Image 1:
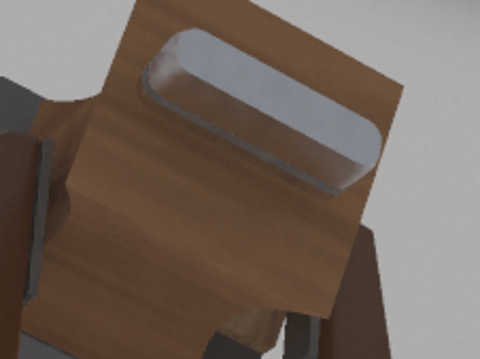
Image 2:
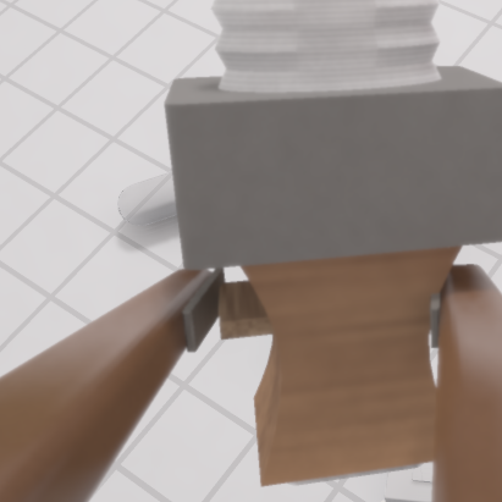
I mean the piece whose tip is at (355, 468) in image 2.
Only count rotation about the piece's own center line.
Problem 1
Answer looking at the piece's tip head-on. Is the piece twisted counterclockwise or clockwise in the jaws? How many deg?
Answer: Clockwise, 14.1 degrees
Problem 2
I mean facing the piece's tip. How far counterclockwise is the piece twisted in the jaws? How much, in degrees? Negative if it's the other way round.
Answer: -14.1
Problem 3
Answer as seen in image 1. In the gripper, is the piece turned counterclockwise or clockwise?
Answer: Clockwise
